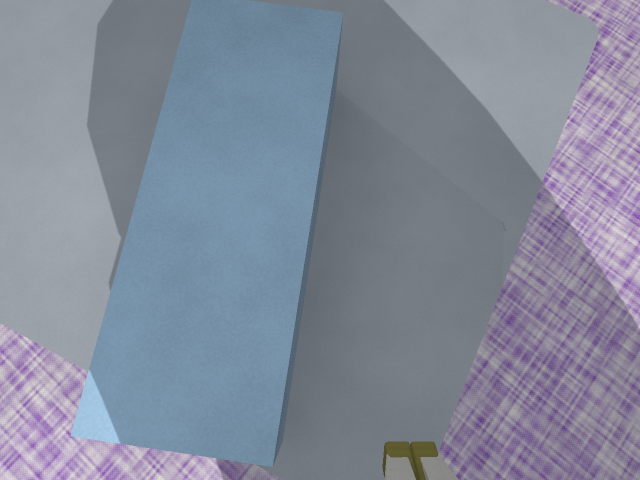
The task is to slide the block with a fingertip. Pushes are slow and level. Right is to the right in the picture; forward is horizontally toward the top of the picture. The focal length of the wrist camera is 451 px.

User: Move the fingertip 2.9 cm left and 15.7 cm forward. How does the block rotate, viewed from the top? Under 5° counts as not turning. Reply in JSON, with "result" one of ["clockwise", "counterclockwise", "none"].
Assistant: {"result": "counterclockwise"}

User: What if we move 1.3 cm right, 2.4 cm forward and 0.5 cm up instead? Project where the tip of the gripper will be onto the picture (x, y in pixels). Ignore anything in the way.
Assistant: [450, 369]

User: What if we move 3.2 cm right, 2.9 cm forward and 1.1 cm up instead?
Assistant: [522, 349]

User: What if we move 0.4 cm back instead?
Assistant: [408, 469]

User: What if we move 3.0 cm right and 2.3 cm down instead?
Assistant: [480, 442]
